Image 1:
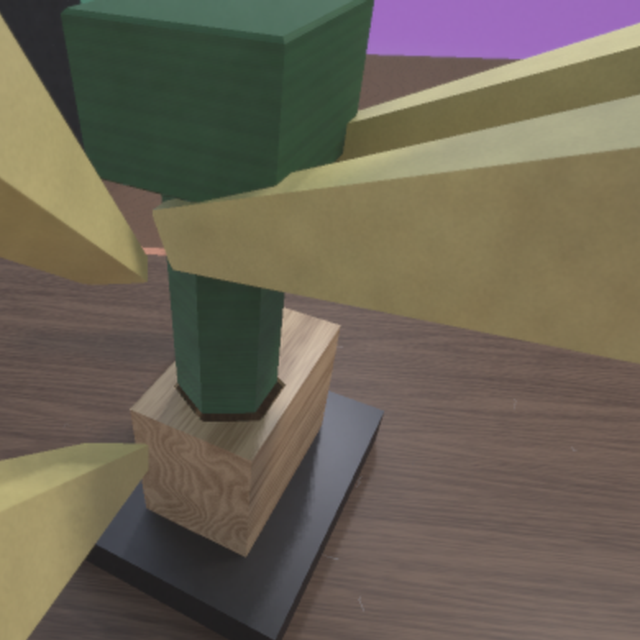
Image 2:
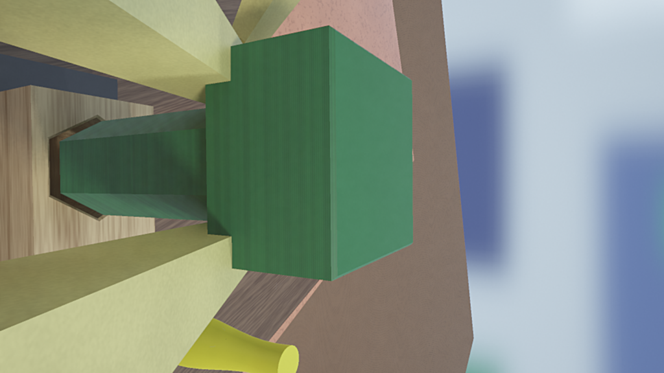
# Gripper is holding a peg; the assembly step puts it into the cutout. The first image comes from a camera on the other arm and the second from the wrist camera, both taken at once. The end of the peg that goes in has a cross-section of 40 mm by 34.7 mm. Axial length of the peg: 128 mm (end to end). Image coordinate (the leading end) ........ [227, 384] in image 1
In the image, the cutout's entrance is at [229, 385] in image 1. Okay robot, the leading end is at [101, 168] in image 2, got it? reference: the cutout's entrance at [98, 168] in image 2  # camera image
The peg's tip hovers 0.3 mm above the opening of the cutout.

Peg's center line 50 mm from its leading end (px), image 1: [227, 277]
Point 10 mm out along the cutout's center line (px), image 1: [230, 367]
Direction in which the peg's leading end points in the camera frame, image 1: [0.00, 0.71, 0.70]
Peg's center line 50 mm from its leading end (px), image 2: [184, 165]
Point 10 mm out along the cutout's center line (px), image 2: [112, 167]
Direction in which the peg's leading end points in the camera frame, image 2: [-0.88, 0.00, 0.48]
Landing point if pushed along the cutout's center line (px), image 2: [101, 168]
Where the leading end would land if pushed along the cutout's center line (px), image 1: [227, 384]
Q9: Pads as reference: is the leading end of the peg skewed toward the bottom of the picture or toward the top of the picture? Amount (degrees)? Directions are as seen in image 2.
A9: Down, 0.5 degrees
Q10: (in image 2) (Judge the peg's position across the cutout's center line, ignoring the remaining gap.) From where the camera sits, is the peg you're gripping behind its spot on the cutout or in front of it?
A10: Behind
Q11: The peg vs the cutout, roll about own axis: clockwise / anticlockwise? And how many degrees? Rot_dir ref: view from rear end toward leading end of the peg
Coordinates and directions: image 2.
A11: 0.0 degrees
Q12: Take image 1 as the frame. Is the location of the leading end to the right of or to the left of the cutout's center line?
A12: Left
